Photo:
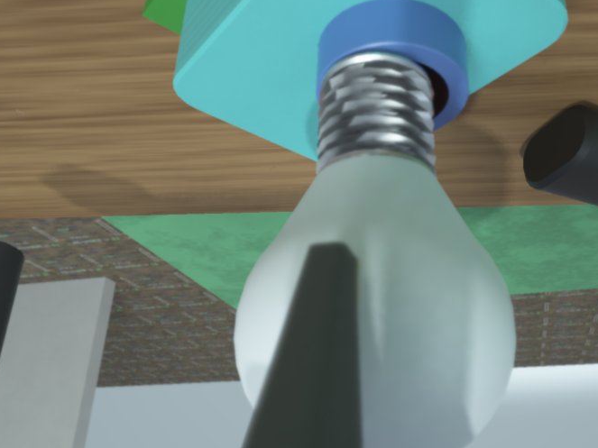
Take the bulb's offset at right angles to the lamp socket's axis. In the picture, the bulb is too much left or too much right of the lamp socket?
Too much left
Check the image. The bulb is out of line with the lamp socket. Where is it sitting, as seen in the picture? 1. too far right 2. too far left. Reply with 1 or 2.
2
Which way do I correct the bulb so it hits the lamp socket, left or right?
right
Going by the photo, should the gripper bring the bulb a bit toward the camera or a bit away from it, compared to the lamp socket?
A bit away from the camera, 5 mm.
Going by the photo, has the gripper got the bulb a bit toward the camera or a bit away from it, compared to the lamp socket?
A bit toward the camera, 5 mm.
